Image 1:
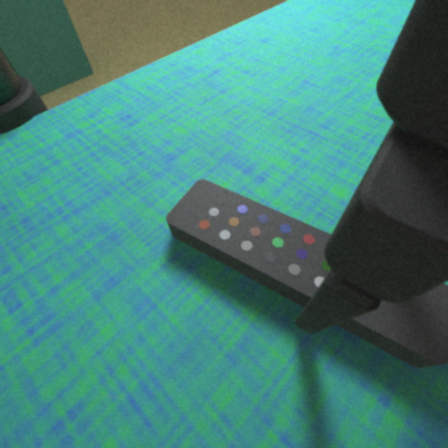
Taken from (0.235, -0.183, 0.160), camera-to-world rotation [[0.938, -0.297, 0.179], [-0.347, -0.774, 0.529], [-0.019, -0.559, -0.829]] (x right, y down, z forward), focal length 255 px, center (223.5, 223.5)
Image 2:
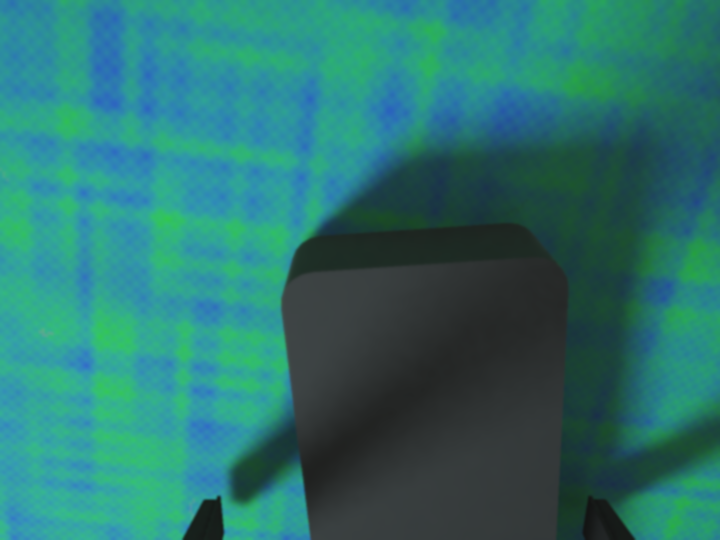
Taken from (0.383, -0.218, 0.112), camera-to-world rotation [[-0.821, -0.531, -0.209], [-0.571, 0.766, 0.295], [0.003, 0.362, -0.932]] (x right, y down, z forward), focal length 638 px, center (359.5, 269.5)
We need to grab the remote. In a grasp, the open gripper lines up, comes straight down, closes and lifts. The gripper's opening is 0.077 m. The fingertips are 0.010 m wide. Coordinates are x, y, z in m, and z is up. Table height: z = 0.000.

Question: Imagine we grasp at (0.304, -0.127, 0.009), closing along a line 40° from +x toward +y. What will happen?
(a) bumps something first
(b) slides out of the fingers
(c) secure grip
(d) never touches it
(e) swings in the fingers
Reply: c
